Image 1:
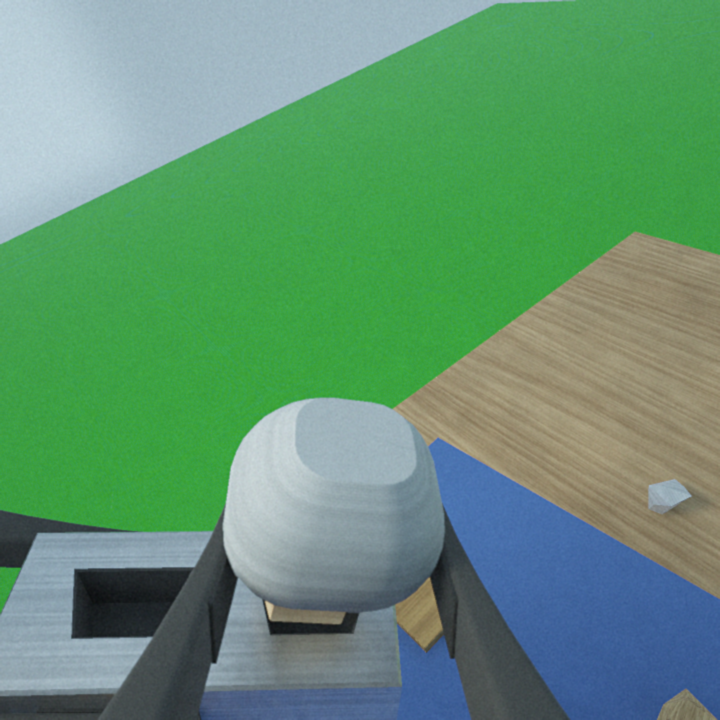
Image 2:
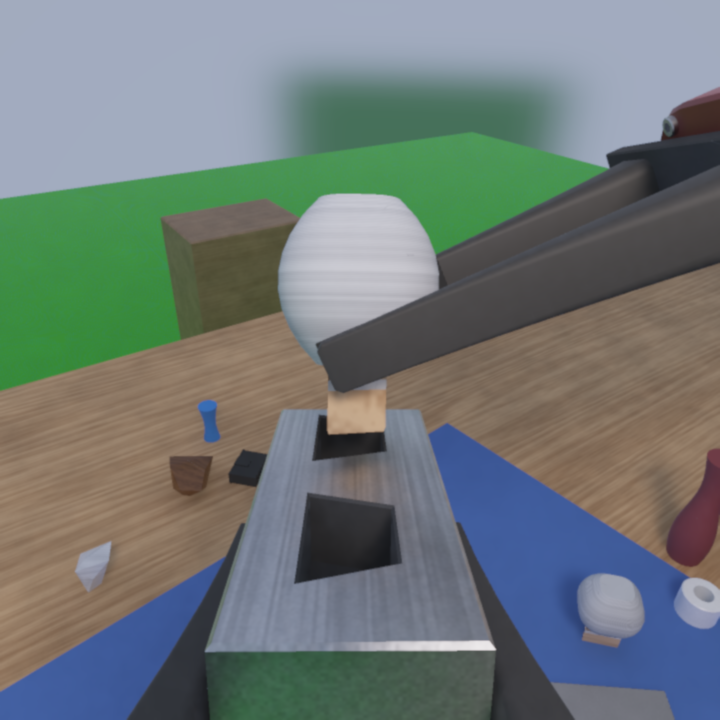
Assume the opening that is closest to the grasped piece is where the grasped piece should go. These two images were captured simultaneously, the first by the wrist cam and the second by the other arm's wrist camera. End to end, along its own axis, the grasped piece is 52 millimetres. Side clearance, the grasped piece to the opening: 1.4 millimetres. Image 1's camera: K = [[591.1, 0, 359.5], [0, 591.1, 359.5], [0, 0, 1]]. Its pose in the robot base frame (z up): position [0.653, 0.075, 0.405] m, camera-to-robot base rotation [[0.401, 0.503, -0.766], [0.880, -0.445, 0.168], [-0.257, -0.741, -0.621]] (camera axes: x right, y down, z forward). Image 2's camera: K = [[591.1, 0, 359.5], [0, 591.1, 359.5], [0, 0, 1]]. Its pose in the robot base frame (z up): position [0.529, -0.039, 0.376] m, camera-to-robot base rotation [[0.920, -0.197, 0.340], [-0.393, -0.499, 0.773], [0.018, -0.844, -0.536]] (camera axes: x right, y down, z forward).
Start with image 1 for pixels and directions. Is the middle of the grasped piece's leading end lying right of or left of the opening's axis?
left
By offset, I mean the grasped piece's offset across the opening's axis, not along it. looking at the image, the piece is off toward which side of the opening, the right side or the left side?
the left side
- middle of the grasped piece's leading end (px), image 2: [355, 424]
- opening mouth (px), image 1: [313, 598]
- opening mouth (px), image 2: [350, 435]
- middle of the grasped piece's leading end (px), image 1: [305, 595]
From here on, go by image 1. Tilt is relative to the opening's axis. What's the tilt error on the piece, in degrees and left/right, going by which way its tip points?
11.0° left
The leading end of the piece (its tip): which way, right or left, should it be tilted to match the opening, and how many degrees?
Right, 11.0°
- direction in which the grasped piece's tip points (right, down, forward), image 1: [-0.22, 0.75, 0.62]
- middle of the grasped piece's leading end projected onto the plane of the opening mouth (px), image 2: [355, 438]
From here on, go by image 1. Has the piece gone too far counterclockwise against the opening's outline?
Yes
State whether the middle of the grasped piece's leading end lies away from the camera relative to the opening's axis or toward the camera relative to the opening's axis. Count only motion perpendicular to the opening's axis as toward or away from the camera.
toward
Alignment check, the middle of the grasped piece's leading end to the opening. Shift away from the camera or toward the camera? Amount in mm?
away, 1.1 mm
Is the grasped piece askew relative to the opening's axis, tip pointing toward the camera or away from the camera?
away
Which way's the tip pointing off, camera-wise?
Away from the camera.
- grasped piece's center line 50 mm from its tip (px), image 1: [352, 447]
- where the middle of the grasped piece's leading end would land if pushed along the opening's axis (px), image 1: [305, 603]
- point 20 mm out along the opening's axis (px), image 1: [311, 547]
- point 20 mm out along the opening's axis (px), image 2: [350, 356]
